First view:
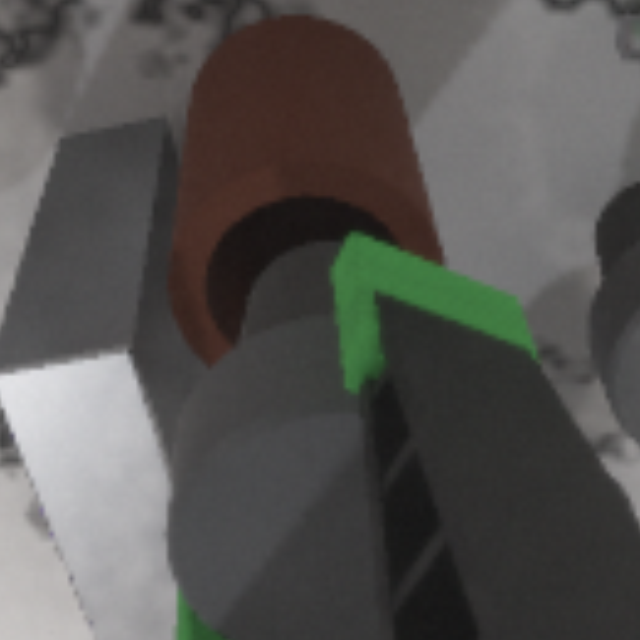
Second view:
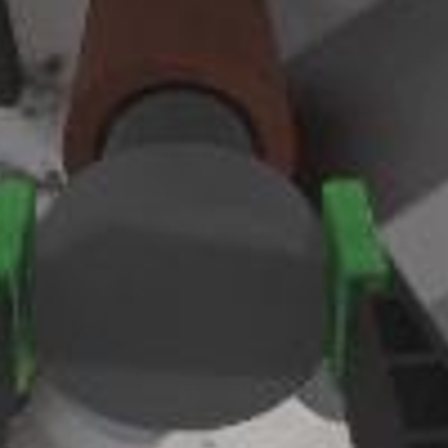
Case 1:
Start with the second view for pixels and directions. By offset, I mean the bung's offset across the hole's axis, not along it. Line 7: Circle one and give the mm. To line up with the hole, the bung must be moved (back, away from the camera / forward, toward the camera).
Back, away from the camera, 2.9 mm
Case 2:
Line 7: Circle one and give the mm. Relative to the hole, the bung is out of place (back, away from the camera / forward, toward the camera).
Forward, toward the camera, 2.9 mm
